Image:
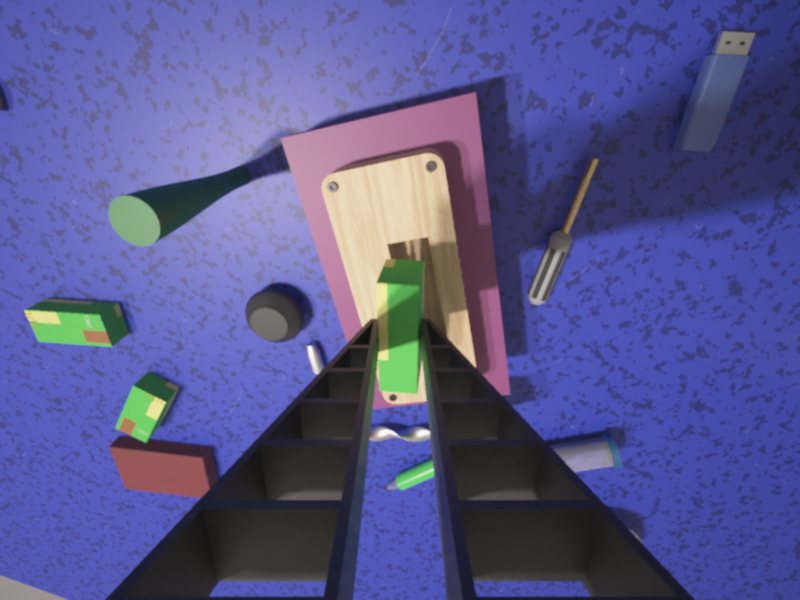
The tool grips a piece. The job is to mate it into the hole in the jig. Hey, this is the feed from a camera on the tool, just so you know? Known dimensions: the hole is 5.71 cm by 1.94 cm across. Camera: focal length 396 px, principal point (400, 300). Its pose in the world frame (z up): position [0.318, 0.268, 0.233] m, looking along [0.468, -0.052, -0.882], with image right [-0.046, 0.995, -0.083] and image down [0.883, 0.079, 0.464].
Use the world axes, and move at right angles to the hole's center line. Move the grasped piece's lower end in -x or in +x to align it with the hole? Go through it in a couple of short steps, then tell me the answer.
Move right ≈ 5.7 mm, along [0.04, 1.00, 0.00]
Move away from the camera ≈ -6.4 mm, along [1.00, -0.04, 0.00]
x: 5.7 × 0.04 + -6.4 × 1.0 = -6.2 mm
So: -x

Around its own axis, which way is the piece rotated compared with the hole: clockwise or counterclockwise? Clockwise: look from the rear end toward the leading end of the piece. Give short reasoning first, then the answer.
Across its leading end, its midline runs from (388, 311) to (422, 313)
Matched to the hole, that would run from (388, 314) to (422, 310)
So it's rolled about 12° clockwise
So: clockwise

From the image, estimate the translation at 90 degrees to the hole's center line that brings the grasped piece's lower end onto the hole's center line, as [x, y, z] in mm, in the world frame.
[-6.2, 6.0, 0.0]

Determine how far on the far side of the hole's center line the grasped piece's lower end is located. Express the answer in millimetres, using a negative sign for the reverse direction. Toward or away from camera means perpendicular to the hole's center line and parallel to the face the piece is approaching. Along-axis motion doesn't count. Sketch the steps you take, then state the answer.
Leading end at (405, 312), hole at (419, 294)
Gap along the axis ≈ 8.0 mm
Pushed straight in, it lands at (406, 304)
Its miss has a component of 11.4 px away from the camera
Scale that way ≈ 1.78 px/mm
Offset = 11.4 / 1.78 = 6.4 mm
So: 6.4

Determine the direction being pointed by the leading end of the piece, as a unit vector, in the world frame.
[0.00, 0.04, -1.00]
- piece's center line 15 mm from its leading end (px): (401, 328)
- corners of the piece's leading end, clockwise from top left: (387, 259), (423, 261), (420, 359), (388, 357)
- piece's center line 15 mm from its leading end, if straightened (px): (402, 328)
